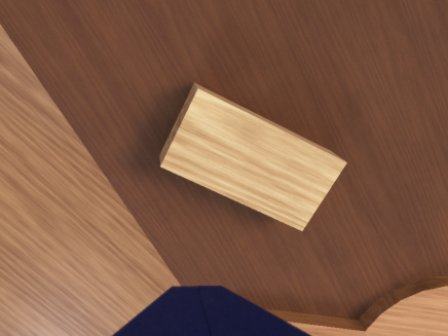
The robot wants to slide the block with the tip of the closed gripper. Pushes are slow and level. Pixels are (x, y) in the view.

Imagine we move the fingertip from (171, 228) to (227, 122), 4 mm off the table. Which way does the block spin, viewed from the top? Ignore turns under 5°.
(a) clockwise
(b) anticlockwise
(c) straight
a
